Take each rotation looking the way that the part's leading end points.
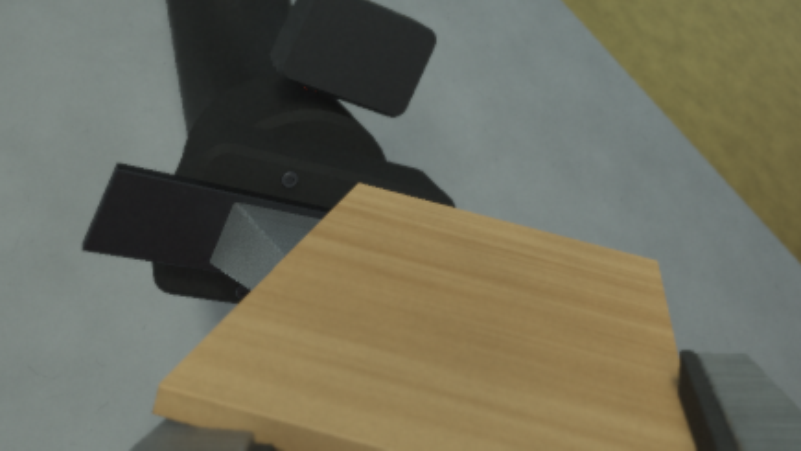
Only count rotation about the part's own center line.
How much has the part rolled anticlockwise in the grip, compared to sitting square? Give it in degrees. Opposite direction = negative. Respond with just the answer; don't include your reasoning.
-11
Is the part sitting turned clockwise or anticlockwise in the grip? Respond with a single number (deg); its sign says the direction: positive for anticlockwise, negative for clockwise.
-11
